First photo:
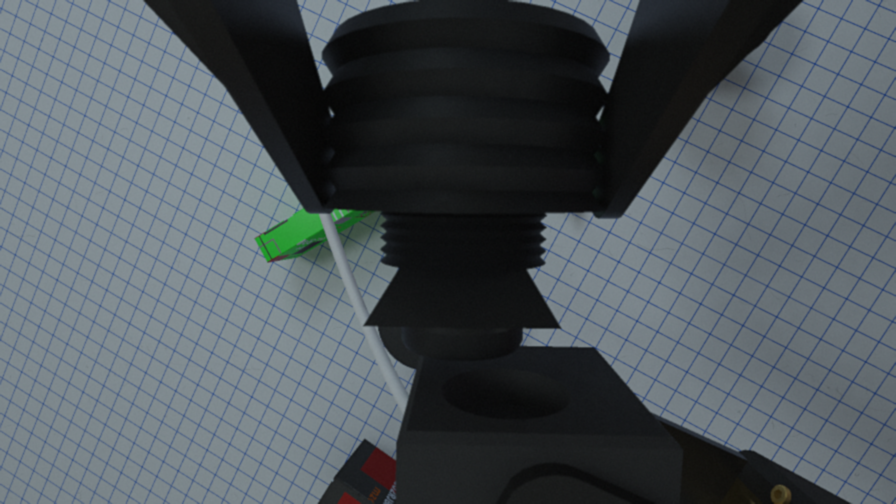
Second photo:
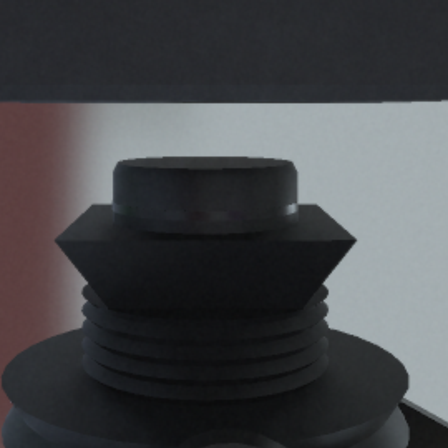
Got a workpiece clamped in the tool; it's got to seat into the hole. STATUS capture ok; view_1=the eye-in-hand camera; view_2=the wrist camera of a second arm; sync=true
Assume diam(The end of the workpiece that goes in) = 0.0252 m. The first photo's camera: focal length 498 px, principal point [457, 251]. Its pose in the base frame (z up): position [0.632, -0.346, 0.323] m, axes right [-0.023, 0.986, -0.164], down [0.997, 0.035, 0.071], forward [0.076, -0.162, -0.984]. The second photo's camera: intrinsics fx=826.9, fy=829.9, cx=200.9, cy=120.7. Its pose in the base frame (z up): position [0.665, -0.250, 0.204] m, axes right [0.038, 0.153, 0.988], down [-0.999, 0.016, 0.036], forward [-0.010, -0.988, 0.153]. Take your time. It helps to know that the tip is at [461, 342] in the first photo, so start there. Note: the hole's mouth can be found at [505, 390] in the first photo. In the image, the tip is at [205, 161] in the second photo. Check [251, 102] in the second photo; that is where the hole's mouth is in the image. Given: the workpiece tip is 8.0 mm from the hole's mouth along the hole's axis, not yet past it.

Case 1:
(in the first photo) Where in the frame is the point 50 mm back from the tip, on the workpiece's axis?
[464, 96]
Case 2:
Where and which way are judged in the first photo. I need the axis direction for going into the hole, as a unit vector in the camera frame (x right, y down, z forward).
[-0.02, 0.99, 0.11]
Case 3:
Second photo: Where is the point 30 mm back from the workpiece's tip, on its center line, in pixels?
[205, 380]
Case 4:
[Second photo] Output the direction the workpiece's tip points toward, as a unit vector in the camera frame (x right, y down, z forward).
[0.00, -1.00, -0.02]
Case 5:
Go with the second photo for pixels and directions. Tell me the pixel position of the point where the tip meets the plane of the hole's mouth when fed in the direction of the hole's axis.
[205, 102]
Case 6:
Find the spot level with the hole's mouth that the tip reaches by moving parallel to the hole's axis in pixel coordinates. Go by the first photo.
[461, 379]
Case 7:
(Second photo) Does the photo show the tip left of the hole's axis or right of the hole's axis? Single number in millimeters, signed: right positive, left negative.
-6.1
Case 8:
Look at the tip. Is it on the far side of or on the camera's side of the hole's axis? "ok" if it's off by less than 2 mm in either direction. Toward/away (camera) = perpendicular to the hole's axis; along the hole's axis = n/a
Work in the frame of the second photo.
far side
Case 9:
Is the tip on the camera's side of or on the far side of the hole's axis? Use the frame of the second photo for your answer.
far side
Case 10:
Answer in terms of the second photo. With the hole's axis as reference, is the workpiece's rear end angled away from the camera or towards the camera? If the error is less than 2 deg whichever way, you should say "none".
none
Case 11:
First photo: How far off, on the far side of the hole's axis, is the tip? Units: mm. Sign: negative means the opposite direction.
5.4
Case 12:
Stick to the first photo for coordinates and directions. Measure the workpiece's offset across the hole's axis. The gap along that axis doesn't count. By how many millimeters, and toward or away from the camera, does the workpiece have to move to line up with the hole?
5.4 mm toward the camera.
